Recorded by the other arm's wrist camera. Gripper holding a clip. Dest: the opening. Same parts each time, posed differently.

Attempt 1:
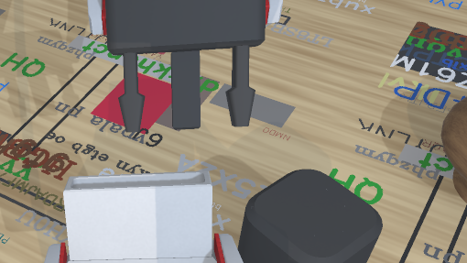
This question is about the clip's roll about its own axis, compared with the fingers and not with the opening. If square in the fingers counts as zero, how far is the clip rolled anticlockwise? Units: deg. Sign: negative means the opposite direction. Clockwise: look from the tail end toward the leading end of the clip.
0.0
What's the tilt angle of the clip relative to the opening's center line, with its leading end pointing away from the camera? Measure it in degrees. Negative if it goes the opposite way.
-11.0
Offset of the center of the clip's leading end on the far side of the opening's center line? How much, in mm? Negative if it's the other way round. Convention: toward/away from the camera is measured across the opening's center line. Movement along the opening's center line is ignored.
2.3
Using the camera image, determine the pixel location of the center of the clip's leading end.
(186, 128)
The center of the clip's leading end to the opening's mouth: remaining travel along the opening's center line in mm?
12.0 mm

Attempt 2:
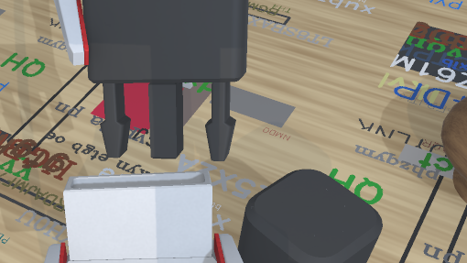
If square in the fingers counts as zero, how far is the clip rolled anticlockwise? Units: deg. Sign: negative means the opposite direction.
-26.3
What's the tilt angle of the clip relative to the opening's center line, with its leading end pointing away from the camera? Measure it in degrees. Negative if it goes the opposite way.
0.0
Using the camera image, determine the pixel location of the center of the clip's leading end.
(167, 155)
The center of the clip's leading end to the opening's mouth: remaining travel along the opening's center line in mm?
6.1 mm
